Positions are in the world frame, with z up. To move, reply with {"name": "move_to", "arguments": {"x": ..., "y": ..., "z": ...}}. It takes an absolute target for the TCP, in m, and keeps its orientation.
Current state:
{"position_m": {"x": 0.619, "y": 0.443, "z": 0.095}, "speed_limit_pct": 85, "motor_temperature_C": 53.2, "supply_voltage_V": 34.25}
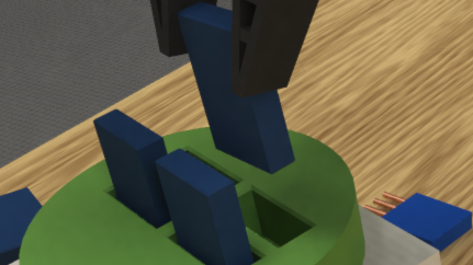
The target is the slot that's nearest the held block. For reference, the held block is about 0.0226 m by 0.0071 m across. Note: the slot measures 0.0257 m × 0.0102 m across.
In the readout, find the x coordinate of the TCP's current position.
0.619 m
